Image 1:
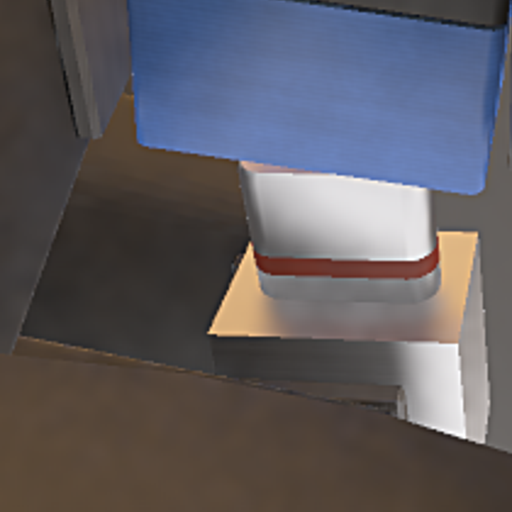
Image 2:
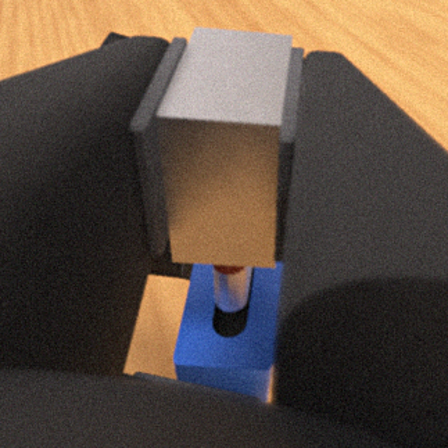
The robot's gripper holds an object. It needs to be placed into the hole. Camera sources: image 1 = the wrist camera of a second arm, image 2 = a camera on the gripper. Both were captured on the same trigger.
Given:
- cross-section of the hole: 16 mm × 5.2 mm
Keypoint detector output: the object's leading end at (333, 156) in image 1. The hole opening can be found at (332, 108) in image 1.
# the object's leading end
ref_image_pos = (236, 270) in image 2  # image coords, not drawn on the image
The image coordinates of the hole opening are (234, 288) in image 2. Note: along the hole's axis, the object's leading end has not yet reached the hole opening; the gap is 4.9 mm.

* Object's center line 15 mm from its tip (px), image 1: (353, 300)
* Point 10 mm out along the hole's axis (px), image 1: (328, 205)
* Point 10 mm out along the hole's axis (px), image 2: (235, 253)
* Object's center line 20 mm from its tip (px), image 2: (234, 167)
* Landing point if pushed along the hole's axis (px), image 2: (236, 287)
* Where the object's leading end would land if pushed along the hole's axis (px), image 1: (335, 106)

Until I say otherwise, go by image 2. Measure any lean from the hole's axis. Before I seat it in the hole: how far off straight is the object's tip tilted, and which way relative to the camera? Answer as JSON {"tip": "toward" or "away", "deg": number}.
{"tip": "toward", "deg": 9}

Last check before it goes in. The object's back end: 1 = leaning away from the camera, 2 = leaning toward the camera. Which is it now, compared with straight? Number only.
1

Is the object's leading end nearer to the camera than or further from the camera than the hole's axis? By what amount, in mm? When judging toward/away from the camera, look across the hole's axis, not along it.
0 mm

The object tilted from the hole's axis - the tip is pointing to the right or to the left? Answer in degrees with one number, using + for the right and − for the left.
1

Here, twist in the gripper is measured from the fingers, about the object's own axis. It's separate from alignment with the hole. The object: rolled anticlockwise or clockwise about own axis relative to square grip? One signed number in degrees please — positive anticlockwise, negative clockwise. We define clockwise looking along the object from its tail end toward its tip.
0
